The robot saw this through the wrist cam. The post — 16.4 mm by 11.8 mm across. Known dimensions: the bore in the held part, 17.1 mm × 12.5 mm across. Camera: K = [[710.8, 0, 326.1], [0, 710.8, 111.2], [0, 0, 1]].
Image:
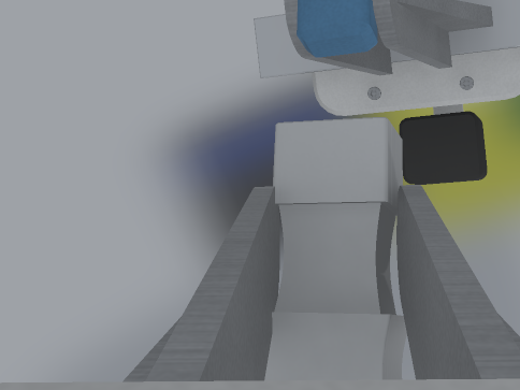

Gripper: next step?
Tilt the held part's rear end 6.1 degrees nearer to the camera, pivoting on its leading end. Move the held part 1 mm to the left and 4 mm further from the camera. Then slide it straight on.
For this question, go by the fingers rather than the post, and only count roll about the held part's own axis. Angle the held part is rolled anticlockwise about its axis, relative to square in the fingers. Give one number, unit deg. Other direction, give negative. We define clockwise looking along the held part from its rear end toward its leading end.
14.7
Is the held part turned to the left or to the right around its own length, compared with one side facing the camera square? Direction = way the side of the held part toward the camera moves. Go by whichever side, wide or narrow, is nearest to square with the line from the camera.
left
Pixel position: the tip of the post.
(337, 46)
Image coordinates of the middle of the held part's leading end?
(340, 131)
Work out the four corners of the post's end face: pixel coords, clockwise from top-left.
(304, 41), (361, 34), (369, 51), (315, 58)
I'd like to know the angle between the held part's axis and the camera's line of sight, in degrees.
74.8 degrees
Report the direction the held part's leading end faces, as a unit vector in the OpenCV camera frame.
[0.02, -0.96, 0.29]
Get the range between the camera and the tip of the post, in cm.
15.6 cm
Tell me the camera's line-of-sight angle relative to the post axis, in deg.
61.9 degrees
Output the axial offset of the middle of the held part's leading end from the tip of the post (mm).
21 mm
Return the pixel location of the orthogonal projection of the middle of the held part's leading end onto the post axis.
(337, 138)
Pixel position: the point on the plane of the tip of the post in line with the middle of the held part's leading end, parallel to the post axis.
(341, 38)
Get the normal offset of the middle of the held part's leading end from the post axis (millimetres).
4 mm
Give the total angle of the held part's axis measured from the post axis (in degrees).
6.2 degrees
